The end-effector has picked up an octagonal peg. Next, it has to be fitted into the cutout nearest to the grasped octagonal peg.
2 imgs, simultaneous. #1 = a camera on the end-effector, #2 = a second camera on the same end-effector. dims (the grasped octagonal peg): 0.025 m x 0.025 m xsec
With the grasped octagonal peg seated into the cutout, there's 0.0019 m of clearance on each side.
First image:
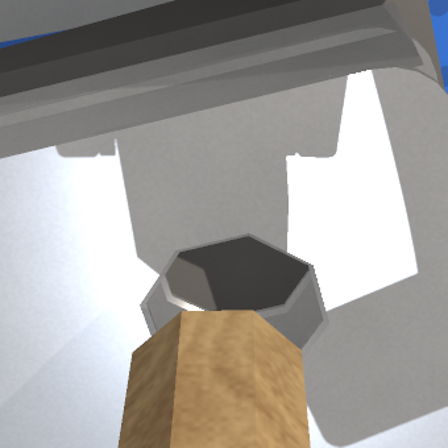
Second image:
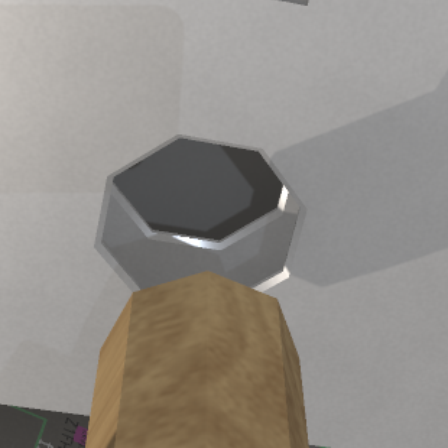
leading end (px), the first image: (217, 379)
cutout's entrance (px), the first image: (235, 314)
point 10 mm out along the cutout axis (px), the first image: (235, 352)
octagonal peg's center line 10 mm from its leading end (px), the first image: (216, 427)
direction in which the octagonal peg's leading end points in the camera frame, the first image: [-0.06, -0.40, 0.92]
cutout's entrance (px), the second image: (200, 228)
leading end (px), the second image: (200, 353)
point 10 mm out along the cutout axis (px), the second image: (199, 266)
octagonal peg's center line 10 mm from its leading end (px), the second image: (199, 405)
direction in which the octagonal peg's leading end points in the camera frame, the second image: [-0.06, -0.40, 0.92]
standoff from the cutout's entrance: 22 mm
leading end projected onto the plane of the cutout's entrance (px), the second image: (202, 258)
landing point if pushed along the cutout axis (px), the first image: (219, 291)

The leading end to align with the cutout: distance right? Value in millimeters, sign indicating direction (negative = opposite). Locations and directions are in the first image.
3

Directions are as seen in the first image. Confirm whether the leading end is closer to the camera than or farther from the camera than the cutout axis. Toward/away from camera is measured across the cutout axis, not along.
closer

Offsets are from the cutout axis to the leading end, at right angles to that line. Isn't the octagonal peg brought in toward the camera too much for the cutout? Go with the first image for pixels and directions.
Yes
